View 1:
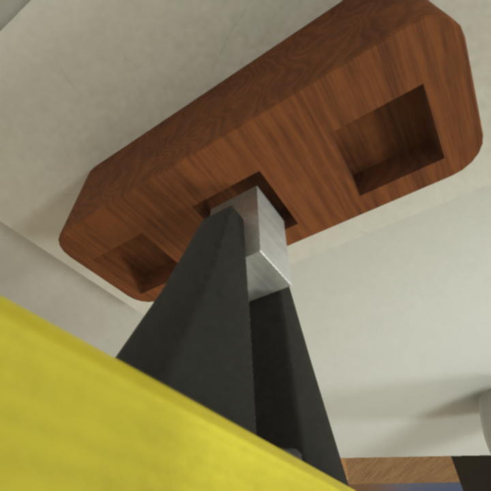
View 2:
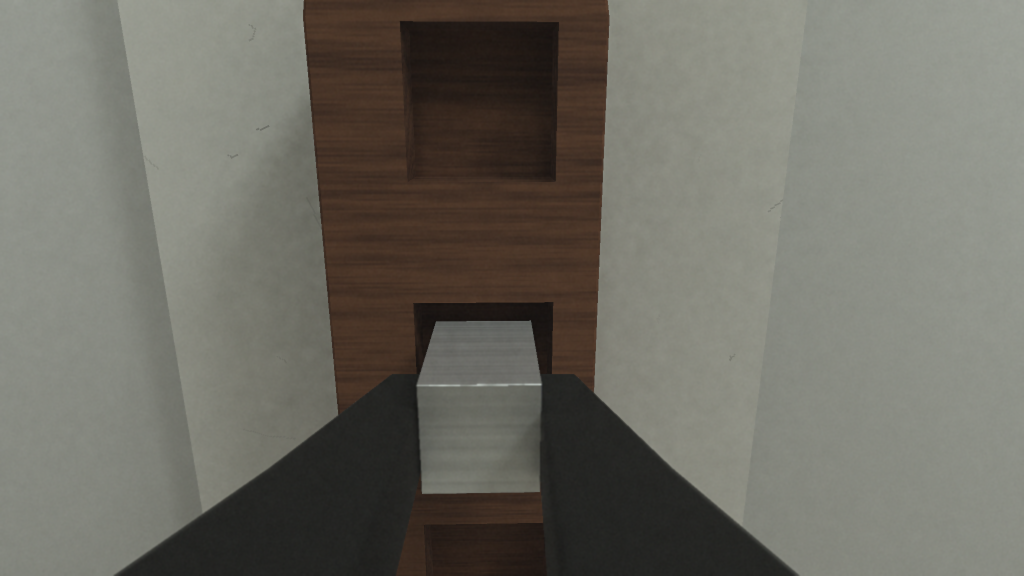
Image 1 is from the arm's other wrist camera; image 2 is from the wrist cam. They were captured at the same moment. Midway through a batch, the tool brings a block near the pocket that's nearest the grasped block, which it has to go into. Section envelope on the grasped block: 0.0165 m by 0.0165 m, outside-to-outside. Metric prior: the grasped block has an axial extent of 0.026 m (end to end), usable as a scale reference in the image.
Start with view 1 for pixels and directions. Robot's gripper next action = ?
It's lined up and straight, so guide it straight in.
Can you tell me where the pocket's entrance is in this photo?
(246, 215)
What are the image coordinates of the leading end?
(247, 214)
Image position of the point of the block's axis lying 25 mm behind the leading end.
(249, 277)
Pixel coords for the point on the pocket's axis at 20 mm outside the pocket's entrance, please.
(247, 263)
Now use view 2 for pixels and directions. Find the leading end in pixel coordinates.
(484, 364)
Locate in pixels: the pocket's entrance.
(484, 367)
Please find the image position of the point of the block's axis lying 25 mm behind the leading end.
(480, 437)
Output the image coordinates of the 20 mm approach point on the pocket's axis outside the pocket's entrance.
(481, 422)
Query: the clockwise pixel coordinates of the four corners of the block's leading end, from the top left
(436, 321), (530, 320), (530, 406), (439, 407)
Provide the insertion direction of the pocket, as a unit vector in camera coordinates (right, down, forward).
[-0.02, -0.27, 0.96]
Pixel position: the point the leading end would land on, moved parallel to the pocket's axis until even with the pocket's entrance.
(484, 364)
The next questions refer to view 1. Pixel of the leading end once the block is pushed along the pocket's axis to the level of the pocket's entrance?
(247, 214)
